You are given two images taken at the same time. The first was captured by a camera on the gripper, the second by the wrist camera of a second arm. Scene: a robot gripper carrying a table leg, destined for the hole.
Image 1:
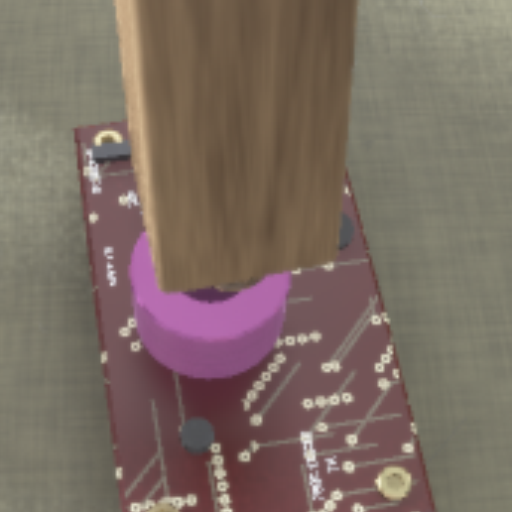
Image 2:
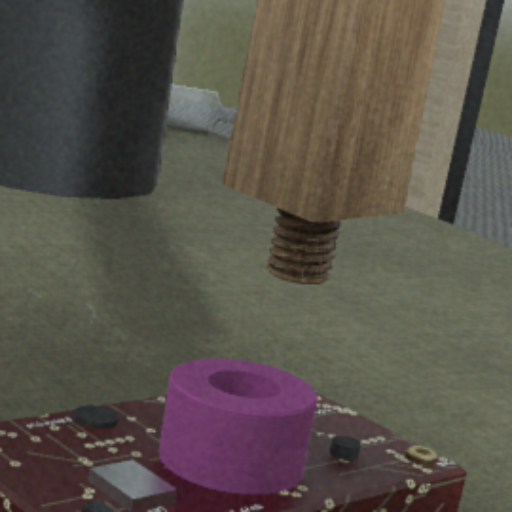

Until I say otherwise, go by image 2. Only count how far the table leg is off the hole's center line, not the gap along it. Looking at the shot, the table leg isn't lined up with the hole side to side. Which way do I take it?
Left

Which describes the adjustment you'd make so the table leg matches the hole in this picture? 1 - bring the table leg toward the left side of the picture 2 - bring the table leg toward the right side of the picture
1

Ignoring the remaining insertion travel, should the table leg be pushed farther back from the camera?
No.

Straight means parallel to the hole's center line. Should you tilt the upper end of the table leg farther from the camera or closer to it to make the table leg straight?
farther

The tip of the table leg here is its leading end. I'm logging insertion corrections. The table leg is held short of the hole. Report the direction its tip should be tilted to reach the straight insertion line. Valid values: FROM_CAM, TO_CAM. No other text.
TO_CAM
